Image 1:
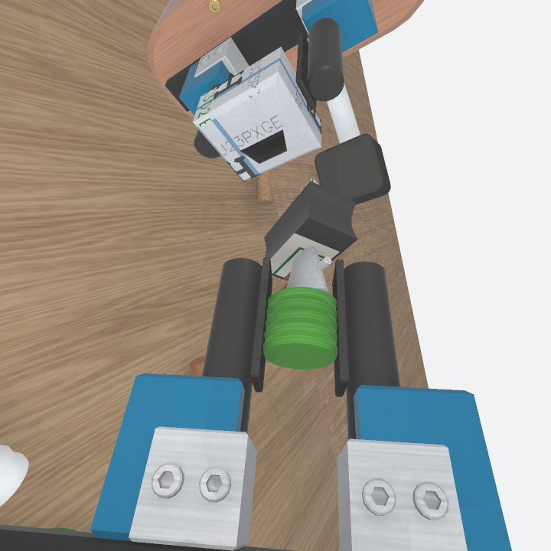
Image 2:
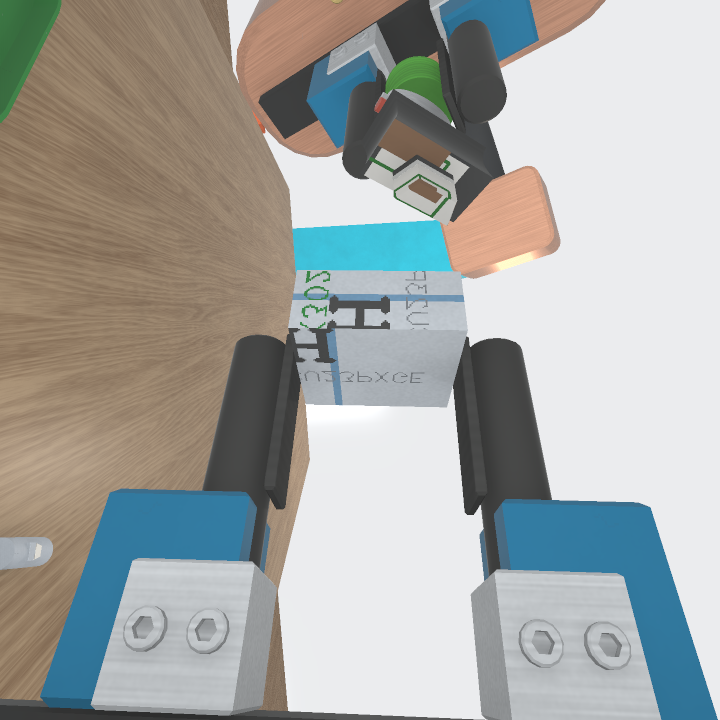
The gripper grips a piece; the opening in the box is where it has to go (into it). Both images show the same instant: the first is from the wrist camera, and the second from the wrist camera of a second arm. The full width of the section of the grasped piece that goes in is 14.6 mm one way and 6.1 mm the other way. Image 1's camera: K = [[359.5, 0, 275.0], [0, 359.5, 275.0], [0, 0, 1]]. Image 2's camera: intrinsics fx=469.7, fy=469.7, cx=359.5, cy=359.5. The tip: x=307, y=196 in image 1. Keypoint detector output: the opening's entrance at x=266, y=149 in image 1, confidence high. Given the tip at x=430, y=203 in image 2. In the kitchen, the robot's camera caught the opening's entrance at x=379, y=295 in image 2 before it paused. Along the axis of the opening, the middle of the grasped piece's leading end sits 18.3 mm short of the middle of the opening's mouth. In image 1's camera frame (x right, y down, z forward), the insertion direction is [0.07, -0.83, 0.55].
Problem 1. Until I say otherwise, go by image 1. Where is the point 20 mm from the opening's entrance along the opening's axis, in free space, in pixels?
x=261, y=192

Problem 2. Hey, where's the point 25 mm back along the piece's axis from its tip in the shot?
x=304, y=264

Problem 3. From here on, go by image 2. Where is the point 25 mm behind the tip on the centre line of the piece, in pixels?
x=422, y=139

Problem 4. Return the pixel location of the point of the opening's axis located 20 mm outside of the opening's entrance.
x=380, y=232

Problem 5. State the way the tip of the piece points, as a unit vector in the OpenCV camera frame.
[-0.02, 0.82, -0.58]

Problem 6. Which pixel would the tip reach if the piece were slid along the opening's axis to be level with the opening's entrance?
x=434, y=263

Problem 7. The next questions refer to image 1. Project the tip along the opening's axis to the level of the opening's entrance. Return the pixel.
x=308, y=157

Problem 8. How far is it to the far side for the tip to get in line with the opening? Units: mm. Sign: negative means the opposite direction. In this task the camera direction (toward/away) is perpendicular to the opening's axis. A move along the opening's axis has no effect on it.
-2.0

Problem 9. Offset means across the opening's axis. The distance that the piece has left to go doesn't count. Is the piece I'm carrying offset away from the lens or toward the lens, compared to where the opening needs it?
It's offset away from the lens.

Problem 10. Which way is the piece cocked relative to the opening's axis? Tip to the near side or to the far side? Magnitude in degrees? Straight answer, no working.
0°

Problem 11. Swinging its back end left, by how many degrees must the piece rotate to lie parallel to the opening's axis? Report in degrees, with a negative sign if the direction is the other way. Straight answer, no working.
-1

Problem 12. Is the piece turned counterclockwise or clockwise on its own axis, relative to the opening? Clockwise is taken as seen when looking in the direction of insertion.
Counterclockwise
